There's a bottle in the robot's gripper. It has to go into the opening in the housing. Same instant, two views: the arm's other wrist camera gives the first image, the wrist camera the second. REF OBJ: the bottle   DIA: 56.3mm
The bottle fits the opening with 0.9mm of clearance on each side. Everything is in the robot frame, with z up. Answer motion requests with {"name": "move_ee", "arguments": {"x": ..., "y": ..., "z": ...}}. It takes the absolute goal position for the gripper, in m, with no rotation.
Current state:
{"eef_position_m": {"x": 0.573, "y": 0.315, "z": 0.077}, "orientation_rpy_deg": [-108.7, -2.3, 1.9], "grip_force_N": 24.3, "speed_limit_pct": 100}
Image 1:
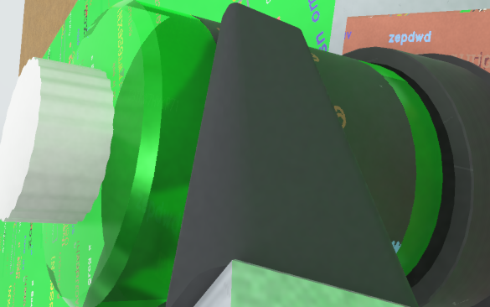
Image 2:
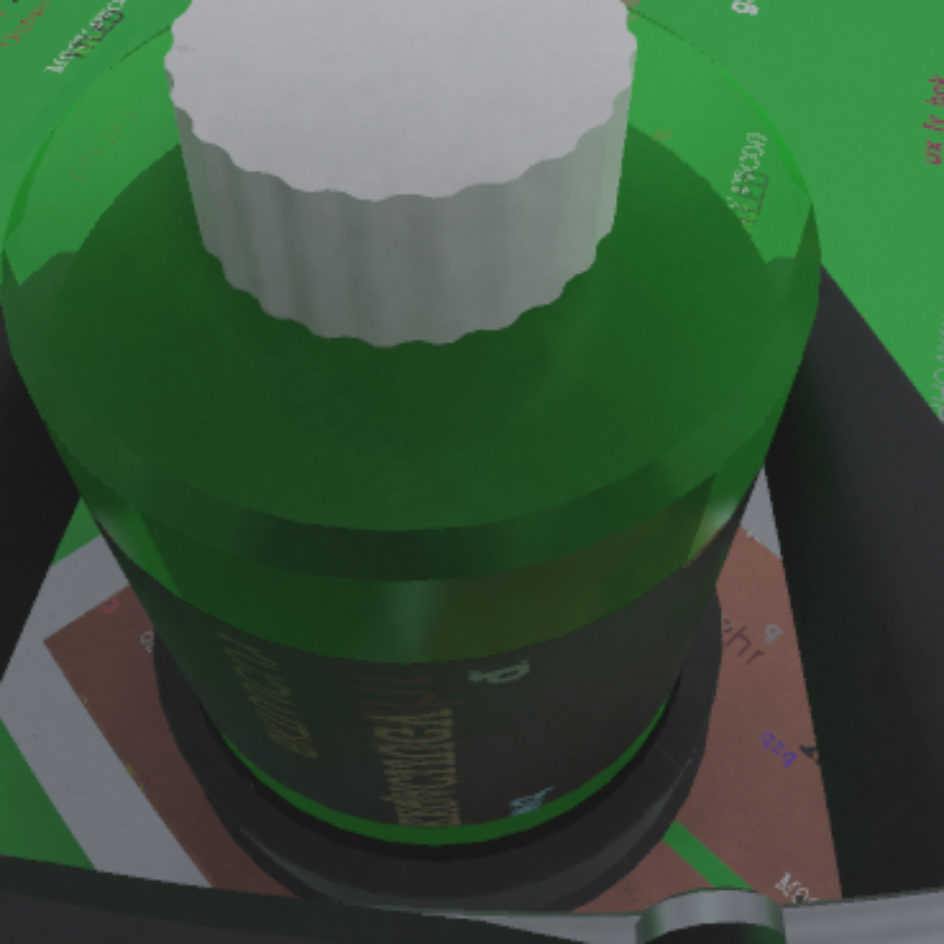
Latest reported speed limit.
100%

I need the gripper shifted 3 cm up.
{"name": "move_ee", "arguments": {"x": 0.573, "y": 0.315, "z": 0.107}}
